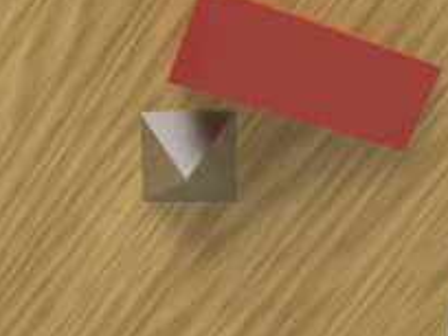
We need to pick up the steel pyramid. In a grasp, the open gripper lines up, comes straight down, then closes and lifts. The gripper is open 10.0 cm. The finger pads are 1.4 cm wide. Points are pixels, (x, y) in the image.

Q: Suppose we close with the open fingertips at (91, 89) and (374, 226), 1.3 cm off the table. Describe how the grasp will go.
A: It slips out of the fingers as they lift.
